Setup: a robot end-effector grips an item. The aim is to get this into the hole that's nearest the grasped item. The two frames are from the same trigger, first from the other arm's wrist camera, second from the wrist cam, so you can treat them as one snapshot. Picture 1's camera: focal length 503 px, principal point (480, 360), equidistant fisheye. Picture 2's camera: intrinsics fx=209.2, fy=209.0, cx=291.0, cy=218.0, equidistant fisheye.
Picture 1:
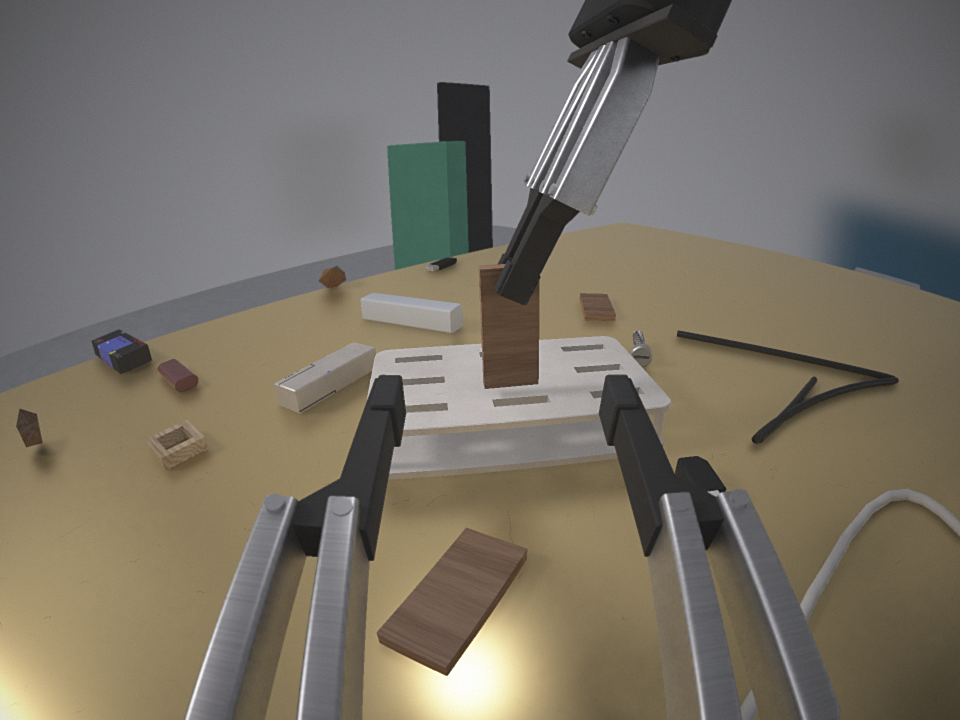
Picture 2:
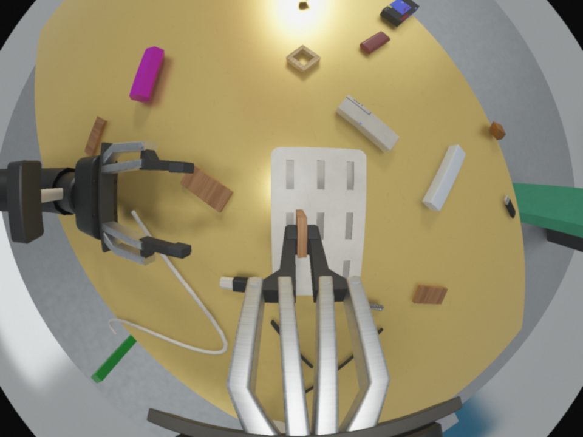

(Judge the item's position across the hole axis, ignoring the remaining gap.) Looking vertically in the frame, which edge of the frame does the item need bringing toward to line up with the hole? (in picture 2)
The bottom edge
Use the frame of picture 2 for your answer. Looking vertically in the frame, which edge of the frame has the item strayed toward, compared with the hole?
The top edge
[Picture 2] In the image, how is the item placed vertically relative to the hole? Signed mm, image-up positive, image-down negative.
+3.7 mm
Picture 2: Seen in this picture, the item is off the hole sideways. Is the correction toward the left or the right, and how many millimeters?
Toward the left, 8.1 mm
